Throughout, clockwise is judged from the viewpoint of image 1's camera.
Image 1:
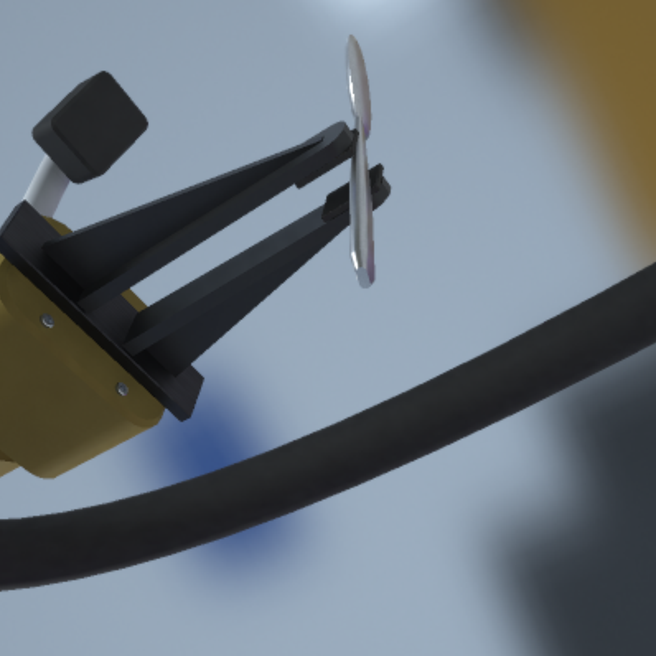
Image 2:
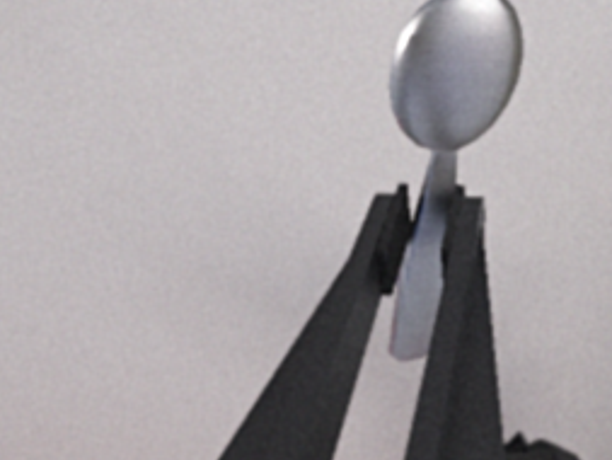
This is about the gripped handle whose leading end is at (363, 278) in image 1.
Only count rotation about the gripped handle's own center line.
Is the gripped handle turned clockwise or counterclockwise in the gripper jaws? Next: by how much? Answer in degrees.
clockwise, 23°
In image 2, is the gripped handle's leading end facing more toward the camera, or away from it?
away
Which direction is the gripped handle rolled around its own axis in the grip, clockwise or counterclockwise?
clockwise
